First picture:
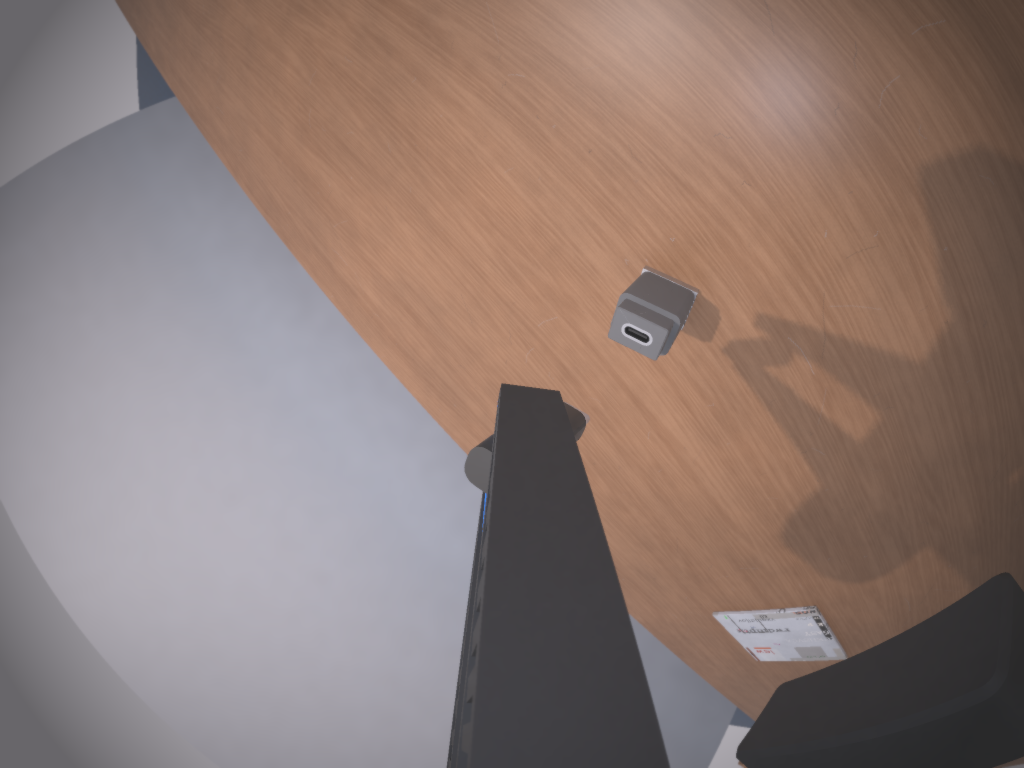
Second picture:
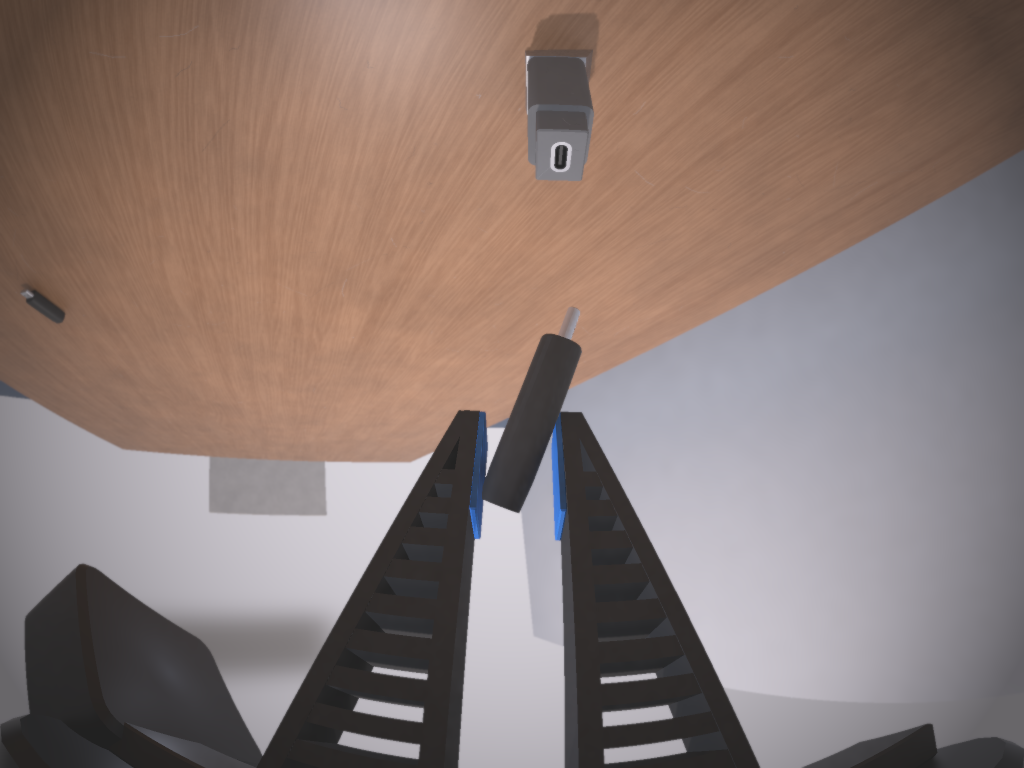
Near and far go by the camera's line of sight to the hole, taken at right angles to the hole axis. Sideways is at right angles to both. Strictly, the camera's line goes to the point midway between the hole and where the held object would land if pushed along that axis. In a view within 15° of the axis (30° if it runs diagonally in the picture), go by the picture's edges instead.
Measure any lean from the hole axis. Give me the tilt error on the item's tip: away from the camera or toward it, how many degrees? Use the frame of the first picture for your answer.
Away from the camera, 19.6°
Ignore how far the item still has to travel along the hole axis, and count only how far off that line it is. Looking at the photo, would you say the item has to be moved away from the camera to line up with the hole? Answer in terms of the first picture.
No
